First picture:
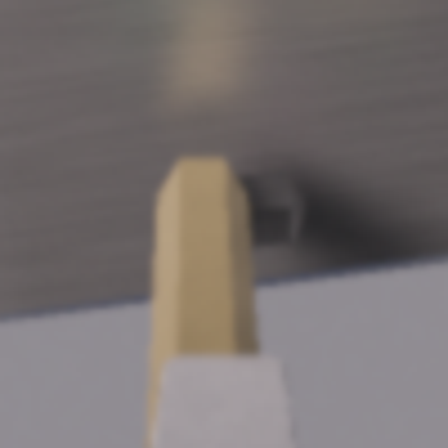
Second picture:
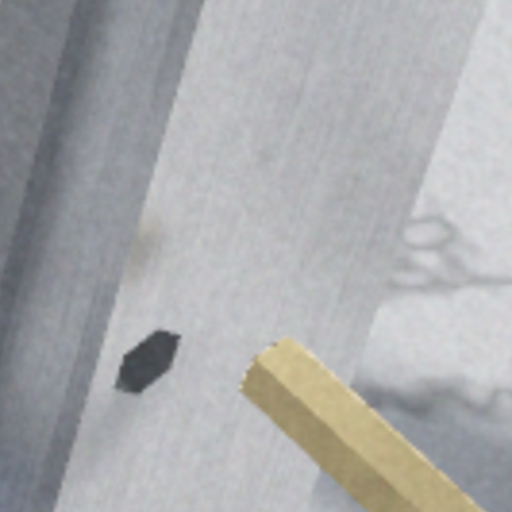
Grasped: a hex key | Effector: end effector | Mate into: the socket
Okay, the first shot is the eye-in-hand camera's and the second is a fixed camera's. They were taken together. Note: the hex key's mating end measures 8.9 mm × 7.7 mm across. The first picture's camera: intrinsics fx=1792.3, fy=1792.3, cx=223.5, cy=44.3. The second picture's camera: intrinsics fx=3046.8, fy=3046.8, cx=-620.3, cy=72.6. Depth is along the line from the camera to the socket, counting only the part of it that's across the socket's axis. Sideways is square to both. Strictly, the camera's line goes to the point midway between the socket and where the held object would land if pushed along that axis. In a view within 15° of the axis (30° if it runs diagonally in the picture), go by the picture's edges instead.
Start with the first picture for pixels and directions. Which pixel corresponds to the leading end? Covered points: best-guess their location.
(202, 194)

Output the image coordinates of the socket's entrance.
(263, 210)

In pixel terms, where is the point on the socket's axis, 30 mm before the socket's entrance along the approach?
(265, 332)

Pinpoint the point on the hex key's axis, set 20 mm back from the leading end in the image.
(203, 274)

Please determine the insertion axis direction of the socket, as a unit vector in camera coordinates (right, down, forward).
[0.02, -0.28, 0.96]

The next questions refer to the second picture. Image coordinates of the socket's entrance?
(147, 362)

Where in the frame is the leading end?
(268, 365)

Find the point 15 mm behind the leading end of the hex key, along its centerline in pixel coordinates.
(366, 456)

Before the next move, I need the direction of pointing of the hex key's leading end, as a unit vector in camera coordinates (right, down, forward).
[-0.48, -0.57, 0.67]

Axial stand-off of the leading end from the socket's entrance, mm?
10.2 mm

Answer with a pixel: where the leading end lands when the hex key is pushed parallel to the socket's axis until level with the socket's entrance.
(204, 309)

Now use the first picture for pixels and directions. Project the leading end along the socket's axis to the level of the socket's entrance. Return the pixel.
(205, 159)

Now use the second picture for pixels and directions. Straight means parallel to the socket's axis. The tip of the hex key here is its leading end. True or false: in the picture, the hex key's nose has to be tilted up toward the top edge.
False

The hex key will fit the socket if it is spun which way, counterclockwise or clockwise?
counterclockwise

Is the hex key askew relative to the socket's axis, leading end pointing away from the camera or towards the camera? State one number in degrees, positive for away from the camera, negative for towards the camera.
-1

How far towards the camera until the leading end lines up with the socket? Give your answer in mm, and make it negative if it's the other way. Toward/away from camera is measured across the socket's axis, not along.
1.1

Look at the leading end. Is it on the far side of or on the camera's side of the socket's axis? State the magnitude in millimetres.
1.1 mm to the far side

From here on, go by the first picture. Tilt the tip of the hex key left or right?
Right

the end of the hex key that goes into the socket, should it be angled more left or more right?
right
